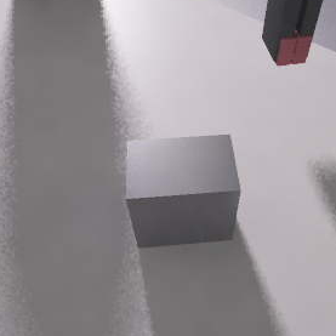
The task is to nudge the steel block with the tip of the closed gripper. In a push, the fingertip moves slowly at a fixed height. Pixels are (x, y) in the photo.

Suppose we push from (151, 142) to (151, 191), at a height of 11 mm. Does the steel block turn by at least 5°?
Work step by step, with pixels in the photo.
In the photo, it goes mostly down.
The center of mass is at (182, 193). Projected to the push's height, it's at (183, 204).
The push's line passes left of the center of mass.
Pushing down, left of the center of mass, turns it counterclockwise.
Answer: Yes.
